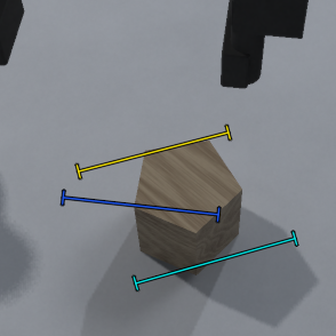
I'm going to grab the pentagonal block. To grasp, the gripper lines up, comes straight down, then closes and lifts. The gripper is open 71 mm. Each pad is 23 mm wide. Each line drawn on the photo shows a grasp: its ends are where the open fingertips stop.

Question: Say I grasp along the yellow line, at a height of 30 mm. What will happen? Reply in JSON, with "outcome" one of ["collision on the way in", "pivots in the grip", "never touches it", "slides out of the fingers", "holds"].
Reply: {"outcome": "holds"}
